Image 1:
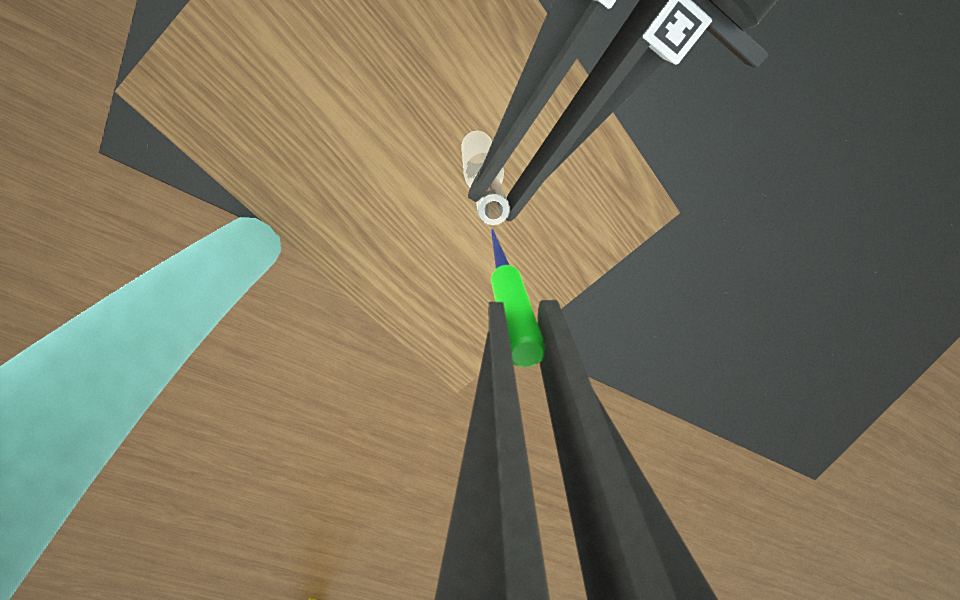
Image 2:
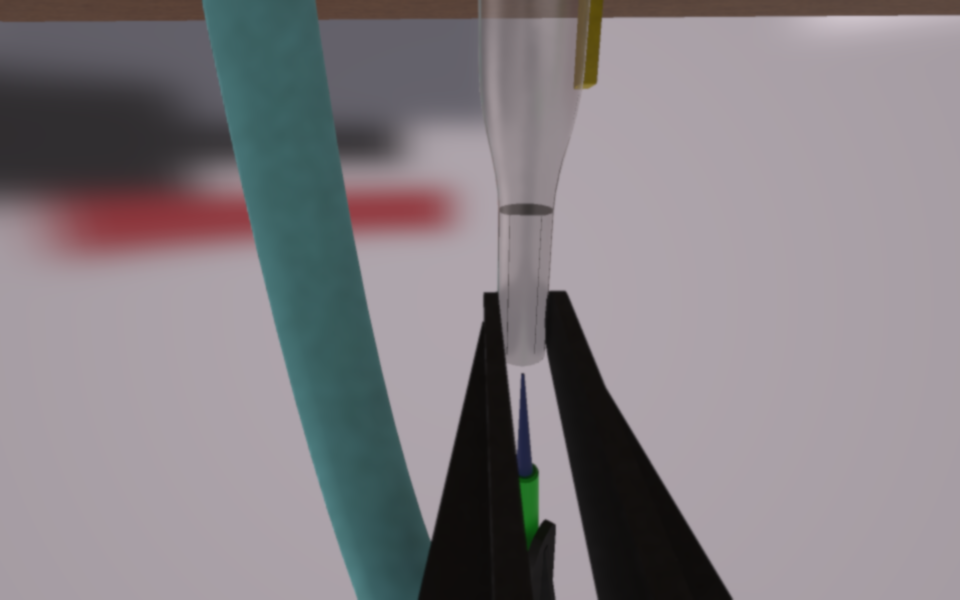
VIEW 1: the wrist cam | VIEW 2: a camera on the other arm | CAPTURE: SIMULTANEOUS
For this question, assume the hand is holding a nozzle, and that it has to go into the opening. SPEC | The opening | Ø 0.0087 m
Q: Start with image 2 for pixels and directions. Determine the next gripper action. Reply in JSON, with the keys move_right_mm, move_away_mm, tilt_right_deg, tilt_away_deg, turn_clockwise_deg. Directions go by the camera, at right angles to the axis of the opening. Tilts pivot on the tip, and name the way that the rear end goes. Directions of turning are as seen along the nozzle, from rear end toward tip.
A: {"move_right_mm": -1.0, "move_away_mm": -5.6, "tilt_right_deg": -3, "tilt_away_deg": -1, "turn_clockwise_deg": 0}
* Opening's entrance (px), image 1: (493, 210)
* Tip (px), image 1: (492, 230)
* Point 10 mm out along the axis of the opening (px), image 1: (495, 217)
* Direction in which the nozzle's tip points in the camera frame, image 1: [-0.08, -0.52, 0.85]
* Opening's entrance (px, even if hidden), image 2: (520, 353)
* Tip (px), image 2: (522, 374)
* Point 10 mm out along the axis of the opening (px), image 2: (519, 380)
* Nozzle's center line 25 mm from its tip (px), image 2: (523, 431)
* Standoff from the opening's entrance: 11.5 mm
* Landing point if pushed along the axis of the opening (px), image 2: (524, 344)
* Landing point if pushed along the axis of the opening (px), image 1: (490, 221)

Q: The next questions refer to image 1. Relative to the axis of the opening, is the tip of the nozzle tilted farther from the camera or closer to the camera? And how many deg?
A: 3 deg closer

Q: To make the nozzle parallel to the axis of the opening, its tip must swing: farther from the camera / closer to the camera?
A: Farther
